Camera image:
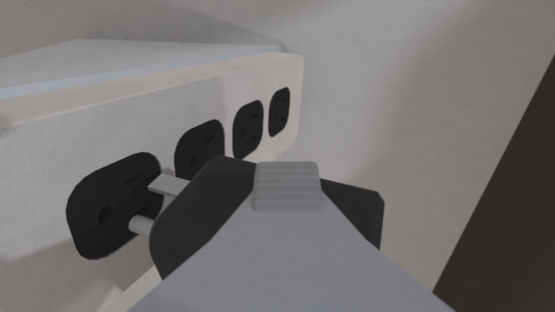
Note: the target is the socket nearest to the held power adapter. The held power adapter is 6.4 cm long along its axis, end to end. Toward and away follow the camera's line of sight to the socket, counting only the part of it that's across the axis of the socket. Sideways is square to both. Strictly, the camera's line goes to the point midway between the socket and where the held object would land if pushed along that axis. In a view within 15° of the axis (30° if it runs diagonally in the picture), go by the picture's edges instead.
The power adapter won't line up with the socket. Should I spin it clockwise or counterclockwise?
Spin it 11° clockwise.
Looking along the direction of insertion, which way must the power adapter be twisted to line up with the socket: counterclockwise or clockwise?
clockwise
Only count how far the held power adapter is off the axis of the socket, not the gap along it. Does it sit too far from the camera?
Yes.
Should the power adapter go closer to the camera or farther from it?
Closer
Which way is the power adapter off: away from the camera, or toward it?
away
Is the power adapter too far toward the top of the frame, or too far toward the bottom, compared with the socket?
Too far toward the top
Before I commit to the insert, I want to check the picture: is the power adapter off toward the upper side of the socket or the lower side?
It's off toward the upper side in the picture.
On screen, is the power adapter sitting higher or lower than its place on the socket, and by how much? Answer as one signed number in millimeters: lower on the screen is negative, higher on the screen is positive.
+1.6 mm
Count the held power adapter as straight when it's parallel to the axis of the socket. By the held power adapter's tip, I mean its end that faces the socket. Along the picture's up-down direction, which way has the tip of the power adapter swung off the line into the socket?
Downward
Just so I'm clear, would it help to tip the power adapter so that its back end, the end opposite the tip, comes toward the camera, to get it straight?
Yes
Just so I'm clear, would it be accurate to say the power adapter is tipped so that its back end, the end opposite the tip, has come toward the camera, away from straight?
No
